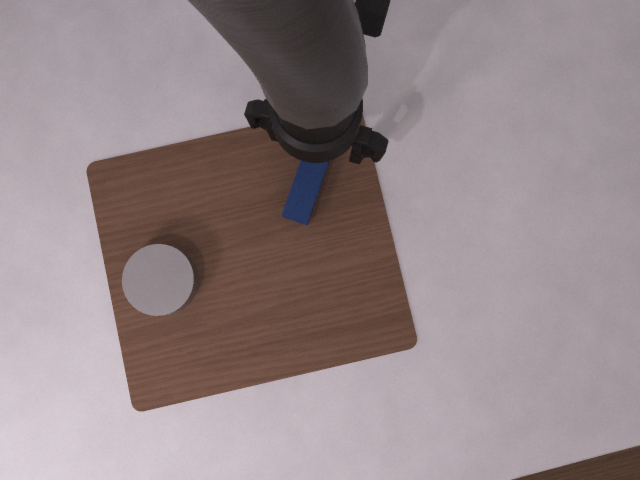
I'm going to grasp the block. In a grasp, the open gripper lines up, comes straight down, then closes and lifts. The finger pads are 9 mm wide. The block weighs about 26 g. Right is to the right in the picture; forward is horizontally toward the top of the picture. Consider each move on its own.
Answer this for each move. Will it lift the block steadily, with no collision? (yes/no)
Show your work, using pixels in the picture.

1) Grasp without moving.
Open fingertips: (283, 138) and (350, 156)
Their height above the table: 8 mm
Way in: clear.
The fingers overlap it by 10 mm from their tips.
Width at the pads: 23 mm
Once gripped, the pads press on it head-on.
Weight: about 26 g
Center of mass: (307, 183), 34 mm horizontally from the middle of where it's gripped
The pads can hold that.
Answer: yes

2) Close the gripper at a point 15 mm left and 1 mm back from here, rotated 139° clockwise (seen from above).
Open fingertips: (268, 163) and (331, 134)
Their height above the table: 8 mm
Way in: clear.
The fingers overlap it by 10 mm from their tips.
They meet a corner or a slope.
That's too steep for friction to hold.
Answer: no
